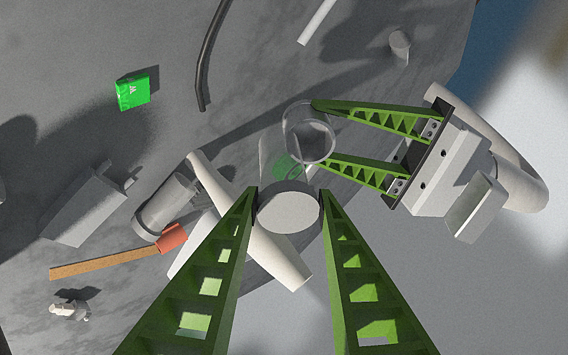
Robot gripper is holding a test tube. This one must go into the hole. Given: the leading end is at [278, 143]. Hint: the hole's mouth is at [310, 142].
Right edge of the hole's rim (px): [332, 139]
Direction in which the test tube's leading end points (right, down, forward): [-0.10, -0.65, 0.75]
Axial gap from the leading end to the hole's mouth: 1.8 mm
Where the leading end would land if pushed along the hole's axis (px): [278, 142]

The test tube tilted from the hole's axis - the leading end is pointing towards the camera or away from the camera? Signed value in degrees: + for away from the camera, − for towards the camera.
-9

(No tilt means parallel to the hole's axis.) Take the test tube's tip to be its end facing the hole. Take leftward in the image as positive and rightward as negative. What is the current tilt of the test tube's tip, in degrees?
3°

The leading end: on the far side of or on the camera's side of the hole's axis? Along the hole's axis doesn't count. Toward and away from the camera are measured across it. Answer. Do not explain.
Camera's side

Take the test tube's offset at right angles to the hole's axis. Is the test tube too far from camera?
No

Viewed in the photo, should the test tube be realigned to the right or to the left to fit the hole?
Right
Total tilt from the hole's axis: 9°
